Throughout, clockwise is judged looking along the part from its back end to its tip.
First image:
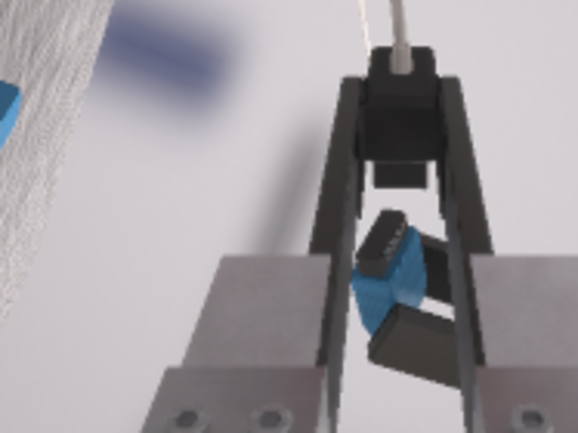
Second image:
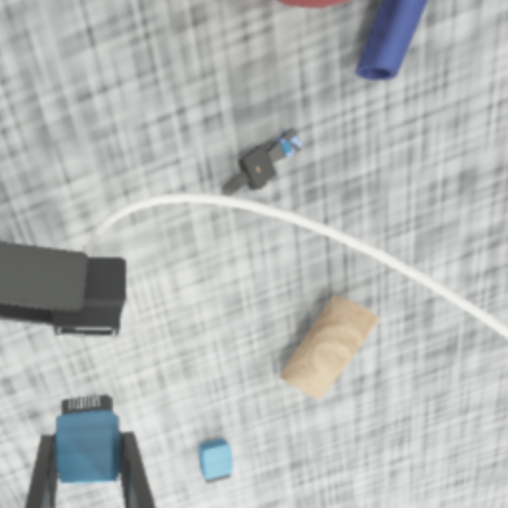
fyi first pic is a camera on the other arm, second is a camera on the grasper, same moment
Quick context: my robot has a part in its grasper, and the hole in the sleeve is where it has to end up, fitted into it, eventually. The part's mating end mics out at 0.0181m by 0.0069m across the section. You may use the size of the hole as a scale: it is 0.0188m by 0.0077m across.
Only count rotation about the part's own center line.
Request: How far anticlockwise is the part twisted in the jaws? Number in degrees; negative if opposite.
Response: +21
